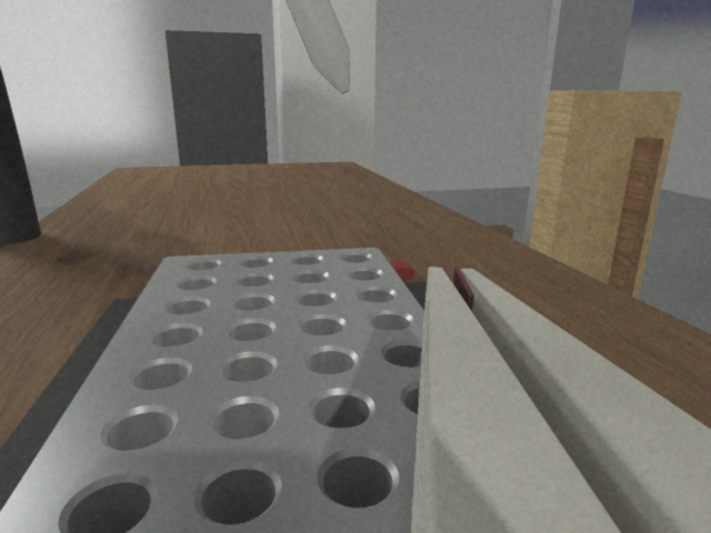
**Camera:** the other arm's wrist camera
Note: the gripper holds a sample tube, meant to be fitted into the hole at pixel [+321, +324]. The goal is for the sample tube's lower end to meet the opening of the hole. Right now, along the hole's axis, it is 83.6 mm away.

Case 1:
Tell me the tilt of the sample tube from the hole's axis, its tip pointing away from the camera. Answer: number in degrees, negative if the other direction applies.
-9
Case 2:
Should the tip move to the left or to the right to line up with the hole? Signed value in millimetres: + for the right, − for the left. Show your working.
Tip at [345, 92], hole at [321, 324]
Gap along the axis ≈ 83.6 mm
Pushed straight in, it lands at [345, 328]
Its miss has a component of 23.9 px to the right
Scale that way ≈ 2.64 px/mm
Offset = 23.9 / 2.64 = 9.1 mm
Answer: -9.1
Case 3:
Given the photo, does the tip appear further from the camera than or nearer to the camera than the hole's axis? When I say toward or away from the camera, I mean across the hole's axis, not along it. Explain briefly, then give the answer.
Tip at [345, 92], hole at [321, 324]
Gap along the axis ≈ 83.6 mm
Pushed straight in, it lands at [345, 328]
Its miss has a component of 4.1 px nearer to the camera
Scale that way ≈ 1.17 px/mm
Offset = 4.1 / 1.17 = 3.5 mm
Answer: nearer
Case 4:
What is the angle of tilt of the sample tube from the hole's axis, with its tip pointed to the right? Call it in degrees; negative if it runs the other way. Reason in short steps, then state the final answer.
Tip at [345, 92]
20 mm back along its center line: [320, 30]
If it were straight, that would be at [345, 23]
The difference has a component of 25.6 px to the left
At about 3.23 px/mm, that's 25.6 / 3.23 = 7.9 mm
Its back end leans asin(7.9 / 20) = 23° that way, so its tip points to the right
Answer: 23
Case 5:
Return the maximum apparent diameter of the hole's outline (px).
42 px
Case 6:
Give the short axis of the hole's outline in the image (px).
18 px
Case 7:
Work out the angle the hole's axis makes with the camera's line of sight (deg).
64 deg
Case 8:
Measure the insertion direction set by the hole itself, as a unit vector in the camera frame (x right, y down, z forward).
[-0.01, 0.95, 0.33]
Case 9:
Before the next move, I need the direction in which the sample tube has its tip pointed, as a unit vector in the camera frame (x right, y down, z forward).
[0.40, 0.90, 0.18]
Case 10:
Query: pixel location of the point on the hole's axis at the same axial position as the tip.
[317, 92]
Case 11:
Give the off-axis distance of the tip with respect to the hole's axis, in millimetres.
9.7 mm
